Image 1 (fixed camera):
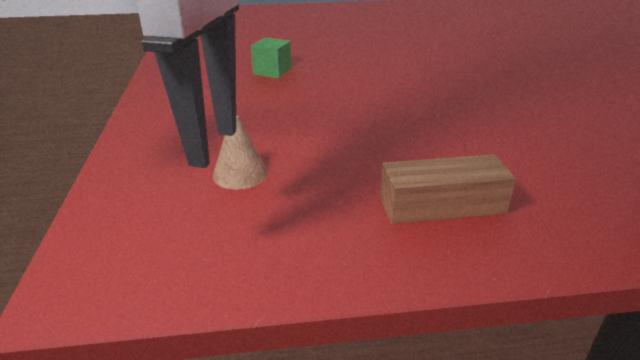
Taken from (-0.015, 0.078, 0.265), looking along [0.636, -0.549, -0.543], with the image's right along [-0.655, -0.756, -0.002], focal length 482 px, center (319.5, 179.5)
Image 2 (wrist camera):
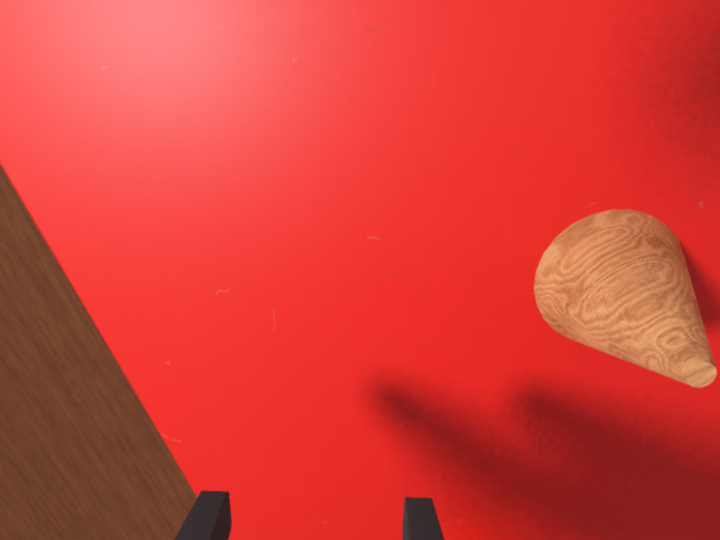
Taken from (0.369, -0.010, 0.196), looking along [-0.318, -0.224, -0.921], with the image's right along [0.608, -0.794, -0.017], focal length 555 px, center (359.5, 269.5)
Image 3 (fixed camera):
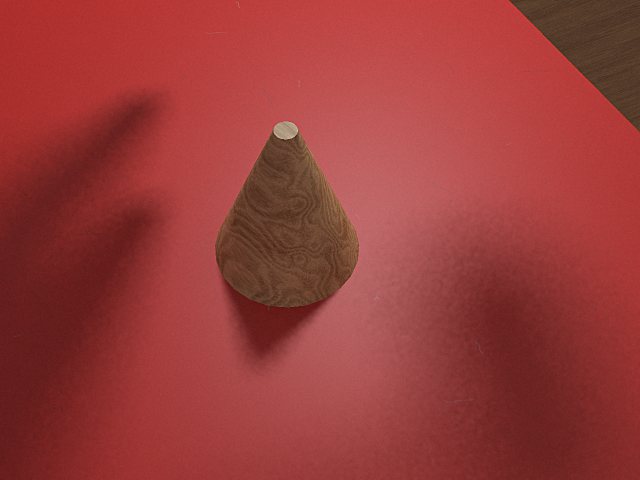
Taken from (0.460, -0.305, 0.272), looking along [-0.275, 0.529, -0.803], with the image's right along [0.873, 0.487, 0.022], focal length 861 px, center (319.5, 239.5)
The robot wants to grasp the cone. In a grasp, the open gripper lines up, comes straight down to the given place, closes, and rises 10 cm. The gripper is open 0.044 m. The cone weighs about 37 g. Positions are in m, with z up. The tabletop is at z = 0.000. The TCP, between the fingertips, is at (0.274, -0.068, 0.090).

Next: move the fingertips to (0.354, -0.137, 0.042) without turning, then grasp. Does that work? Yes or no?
Yes
